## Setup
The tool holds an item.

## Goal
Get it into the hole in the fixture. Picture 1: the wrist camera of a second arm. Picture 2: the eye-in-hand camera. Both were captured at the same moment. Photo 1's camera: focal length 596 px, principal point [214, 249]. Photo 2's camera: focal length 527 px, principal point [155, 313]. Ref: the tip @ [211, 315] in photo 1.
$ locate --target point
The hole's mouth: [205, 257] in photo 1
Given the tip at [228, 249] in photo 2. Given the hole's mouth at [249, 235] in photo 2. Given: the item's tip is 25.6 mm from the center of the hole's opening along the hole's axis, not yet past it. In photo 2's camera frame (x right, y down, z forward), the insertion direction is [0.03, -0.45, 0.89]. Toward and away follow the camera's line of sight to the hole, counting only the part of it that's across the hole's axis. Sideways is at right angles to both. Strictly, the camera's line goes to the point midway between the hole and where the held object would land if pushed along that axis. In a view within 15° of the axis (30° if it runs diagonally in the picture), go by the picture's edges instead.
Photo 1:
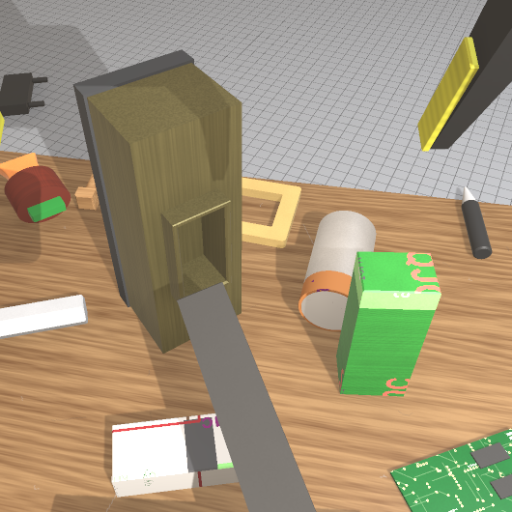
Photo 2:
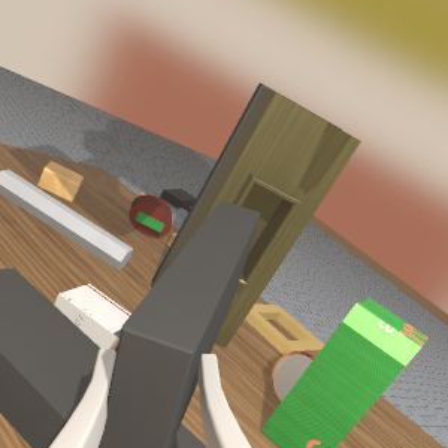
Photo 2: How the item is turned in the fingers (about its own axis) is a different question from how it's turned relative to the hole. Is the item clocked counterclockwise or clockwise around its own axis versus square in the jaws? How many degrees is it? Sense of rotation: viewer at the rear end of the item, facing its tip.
Clockwise, 9.9°

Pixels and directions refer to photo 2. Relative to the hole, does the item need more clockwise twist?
Yes.

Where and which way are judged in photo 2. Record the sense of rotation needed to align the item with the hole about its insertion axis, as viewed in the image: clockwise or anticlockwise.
clockwise

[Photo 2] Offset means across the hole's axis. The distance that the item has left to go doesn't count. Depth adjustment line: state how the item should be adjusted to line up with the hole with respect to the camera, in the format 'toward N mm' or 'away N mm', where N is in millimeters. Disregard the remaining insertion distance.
away 6.3 mm

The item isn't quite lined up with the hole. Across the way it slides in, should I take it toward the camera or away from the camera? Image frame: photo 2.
away

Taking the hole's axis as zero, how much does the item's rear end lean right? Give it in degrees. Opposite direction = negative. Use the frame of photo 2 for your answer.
-14.5

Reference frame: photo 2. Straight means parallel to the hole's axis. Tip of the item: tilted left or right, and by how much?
Right by 14.5°
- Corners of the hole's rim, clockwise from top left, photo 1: [178, 228], [225, 207], [227, 281], [186, 302]
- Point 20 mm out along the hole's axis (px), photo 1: [229, 285]
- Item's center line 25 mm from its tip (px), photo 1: [231, 367]
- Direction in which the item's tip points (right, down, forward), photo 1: [-0.31, -0.75, 0.58]
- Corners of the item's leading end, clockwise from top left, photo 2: [222, 201], [259, 213], [233, 294], [199, 283]
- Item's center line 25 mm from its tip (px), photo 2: [217, 268]
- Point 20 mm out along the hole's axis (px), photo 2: [255, 248]
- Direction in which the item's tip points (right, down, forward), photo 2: [0.30, -0.43, 0.85]
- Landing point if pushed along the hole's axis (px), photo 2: [223, 232]
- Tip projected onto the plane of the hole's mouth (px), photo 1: [180, 276]

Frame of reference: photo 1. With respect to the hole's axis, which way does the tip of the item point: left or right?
Right

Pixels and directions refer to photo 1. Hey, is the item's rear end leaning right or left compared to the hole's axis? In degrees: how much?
Left, 15.6°
